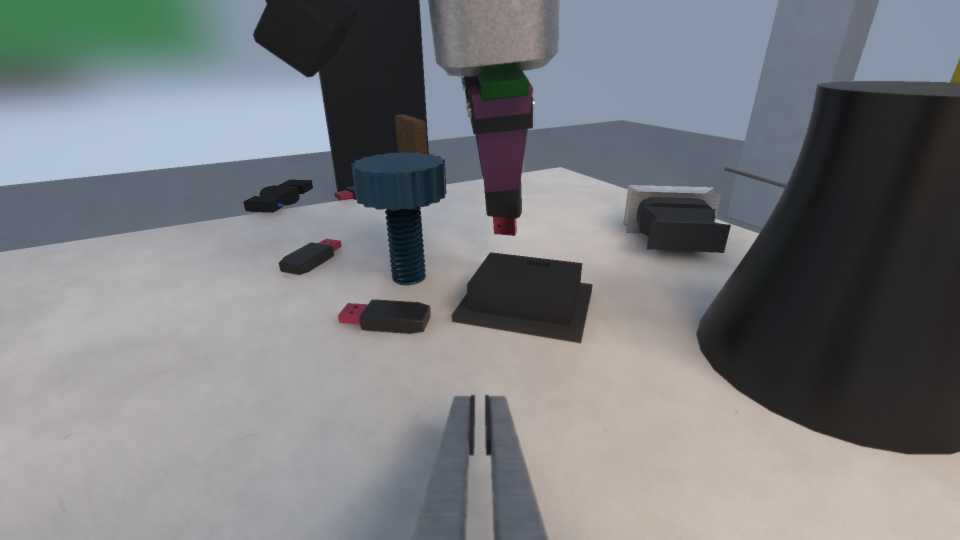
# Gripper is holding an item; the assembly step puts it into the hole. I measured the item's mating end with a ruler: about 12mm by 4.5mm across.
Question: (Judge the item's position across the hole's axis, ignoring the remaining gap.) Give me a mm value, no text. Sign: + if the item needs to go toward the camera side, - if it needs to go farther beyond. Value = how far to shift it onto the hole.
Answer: 17.0
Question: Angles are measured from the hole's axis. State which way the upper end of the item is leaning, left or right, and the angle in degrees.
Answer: Left, 3 degrees
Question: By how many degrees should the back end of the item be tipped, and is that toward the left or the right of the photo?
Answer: 3°, toward the right.
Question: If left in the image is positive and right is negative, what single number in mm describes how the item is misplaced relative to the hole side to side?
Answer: +17.8 mm
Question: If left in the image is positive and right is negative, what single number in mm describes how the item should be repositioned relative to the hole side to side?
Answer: -17.8 mm
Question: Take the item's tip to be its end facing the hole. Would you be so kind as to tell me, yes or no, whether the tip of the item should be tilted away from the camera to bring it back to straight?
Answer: No
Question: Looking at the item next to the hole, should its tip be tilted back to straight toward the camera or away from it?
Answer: Its tip should be tilted back toward the camera.
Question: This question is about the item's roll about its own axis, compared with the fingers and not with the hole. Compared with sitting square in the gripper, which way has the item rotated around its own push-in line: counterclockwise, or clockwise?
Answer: It has rotated clockwise, by 21 degrees.
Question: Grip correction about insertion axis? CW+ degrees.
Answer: -21°
